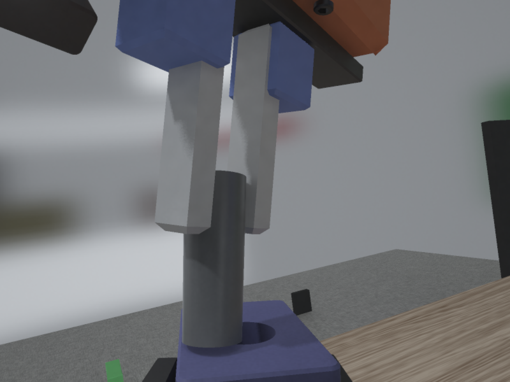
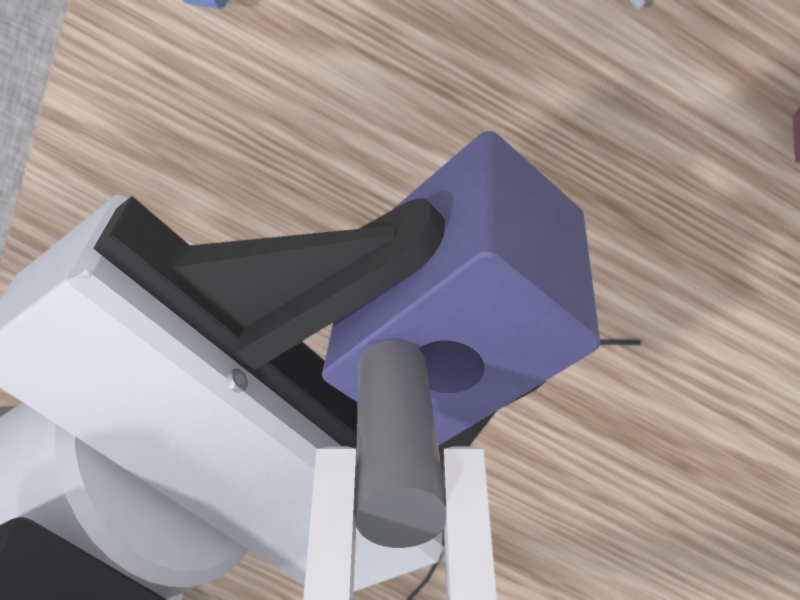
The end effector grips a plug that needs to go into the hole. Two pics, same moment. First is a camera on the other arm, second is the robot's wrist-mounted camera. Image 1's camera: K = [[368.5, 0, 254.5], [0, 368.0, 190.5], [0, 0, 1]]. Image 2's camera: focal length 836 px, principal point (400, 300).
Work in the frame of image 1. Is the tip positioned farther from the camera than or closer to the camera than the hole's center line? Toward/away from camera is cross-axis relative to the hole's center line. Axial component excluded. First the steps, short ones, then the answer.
Image 1: tip at (212, 340), hole at (245, 332)
Image 2: tip at (392, 365), hole at (446, 367)
Let g be the gap along the axis, d the offset away from image 1's camera, and s the offset to the right in image 1
s ≈ -7.4 mm
In image 1 it looks -1.5 mm out along the axis: 0.94 g + 0.34 d + 0.01 s = -1.5
In image 2 it looks -10.2 mm across the axis (right is positive): 0.74 d + 0.67 s = -10.2
Solving: g = 1.0 mm, d = -7.1 mm
So: closer
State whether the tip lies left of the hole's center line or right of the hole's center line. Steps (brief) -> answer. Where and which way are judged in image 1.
Tip at (212, 340), hole at (245, 332)
Gap along the axis ≈ 1.1 mm
Pushed straight in, it lands at (212, 345)
Its miss has a component of 32.9 px left
Scale that way ≈ 4.47 px/mm
Offset = 32.9 / 4.47 = 7.4 mm
So: left
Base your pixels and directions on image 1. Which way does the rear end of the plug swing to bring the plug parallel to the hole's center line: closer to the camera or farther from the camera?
closer
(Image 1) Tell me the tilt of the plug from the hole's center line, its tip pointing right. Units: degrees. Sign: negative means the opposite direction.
-1
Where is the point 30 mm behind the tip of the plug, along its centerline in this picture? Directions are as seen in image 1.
(215, 201)
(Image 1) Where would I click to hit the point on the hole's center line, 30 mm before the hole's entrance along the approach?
(244, 204)
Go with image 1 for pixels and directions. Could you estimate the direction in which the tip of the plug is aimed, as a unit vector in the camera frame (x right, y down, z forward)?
[0.00, 0.98, -0.18]
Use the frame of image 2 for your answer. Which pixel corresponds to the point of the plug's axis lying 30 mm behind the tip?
(399, 489)
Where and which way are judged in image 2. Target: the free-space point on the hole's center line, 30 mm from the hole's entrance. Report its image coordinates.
(438, 501)
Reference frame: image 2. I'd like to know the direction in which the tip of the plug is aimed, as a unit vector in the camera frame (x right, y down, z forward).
[-0.05, -0.60, 0.80]
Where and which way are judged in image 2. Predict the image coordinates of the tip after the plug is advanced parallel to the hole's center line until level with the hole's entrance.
(392, 361)
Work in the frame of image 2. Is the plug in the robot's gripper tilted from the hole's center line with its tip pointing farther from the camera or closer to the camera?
farther
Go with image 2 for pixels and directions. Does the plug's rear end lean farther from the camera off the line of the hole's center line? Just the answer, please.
no
